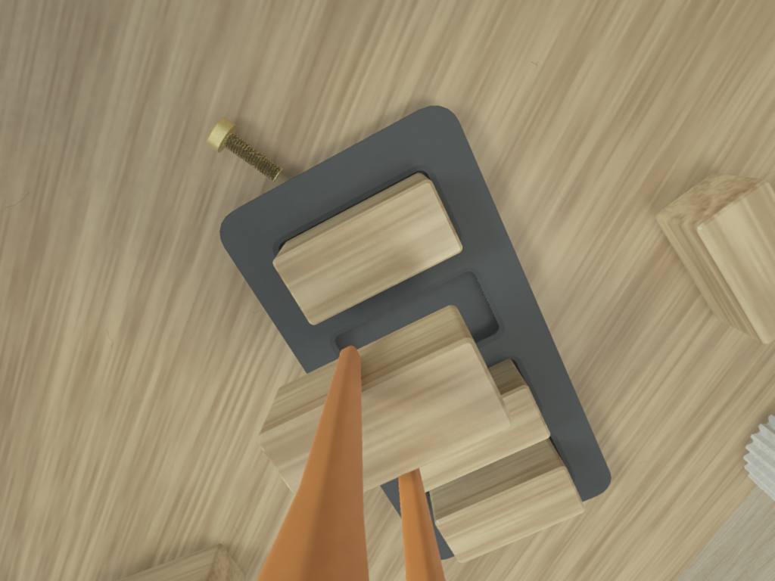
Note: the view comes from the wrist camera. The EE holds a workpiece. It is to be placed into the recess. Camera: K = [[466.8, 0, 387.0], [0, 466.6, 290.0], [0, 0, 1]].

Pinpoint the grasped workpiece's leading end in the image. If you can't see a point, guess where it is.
[383, 382]
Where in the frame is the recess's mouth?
[417, 335]
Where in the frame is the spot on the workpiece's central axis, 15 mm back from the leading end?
[384, 409]
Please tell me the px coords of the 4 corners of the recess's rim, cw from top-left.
[331, 339], [473, 269], [502, 332], [366, 396]
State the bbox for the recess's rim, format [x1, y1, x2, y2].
[331, 269, 502, 396]
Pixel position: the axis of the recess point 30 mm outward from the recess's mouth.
[427, 373]
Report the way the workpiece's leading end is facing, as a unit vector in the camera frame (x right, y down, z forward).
[-0.02, -0.28, 0.96]
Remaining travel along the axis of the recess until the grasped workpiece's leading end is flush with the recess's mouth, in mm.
45.5 mm
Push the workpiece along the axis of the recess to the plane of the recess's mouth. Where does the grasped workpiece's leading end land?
[379, 322]
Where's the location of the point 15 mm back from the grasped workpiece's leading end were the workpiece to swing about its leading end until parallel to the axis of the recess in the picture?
[386, 411]
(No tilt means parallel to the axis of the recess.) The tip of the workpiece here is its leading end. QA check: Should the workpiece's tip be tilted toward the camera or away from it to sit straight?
The tip should be tilted 2.9° toward the camera.
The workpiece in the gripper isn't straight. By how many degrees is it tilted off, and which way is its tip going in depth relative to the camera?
2.9°, tip away from the camera
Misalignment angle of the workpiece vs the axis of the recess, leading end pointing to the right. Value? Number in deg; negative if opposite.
1.1
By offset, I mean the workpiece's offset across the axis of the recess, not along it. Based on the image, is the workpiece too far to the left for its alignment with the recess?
Yes
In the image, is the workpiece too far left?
Yes
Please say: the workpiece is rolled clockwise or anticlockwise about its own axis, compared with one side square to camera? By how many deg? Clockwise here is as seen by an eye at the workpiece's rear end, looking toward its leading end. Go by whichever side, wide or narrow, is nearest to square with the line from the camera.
25.9° anticlockwise
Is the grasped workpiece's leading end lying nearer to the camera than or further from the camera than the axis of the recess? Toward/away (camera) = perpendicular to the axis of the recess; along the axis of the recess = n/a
nearer
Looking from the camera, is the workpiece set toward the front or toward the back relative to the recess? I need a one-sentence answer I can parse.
It is set toward the front.
